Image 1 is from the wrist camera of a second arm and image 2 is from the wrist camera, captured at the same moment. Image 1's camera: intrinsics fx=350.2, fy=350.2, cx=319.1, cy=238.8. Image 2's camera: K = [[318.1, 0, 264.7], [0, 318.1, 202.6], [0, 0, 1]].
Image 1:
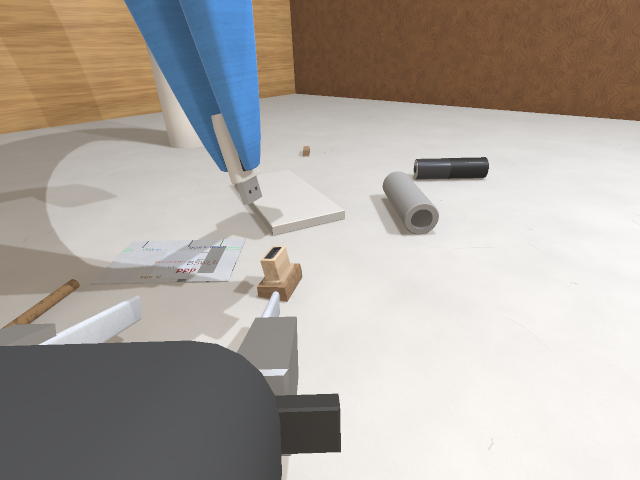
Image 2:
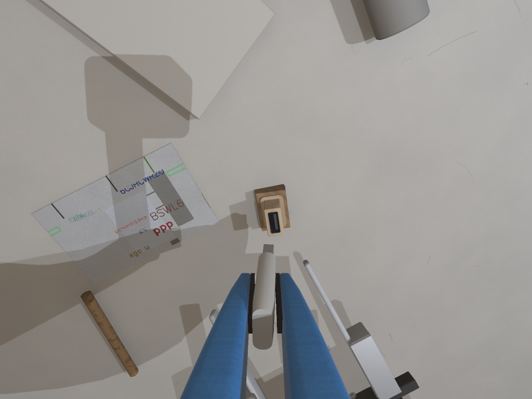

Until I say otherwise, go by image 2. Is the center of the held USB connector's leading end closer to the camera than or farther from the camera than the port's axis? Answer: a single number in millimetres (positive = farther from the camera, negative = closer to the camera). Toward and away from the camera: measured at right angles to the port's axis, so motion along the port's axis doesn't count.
0.2
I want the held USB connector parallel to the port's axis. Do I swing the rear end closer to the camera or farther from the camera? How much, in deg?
Farther, 2°
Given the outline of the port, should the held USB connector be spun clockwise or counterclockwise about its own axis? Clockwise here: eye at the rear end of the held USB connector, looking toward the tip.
Counterclockwise
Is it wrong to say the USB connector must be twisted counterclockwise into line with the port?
No
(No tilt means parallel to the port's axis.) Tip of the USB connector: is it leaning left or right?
Right.
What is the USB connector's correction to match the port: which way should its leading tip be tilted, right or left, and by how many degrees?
Left, 3 degrees
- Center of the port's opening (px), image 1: (273, 252)
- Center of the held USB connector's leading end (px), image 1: (253, 200)
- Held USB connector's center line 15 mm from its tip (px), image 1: (244, 173)
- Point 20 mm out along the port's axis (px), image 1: (264, 220)
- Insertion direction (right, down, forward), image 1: [0.19, 0.89, 0.43]
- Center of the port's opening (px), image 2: (274, 222)
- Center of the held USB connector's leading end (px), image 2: (268, 255)
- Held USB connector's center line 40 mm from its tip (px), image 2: (263, 318)
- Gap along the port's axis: 31.7 mm
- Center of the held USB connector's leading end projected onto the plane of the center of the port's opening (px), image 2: (268, 223)
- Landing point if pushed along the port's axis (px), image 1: (267, 252)
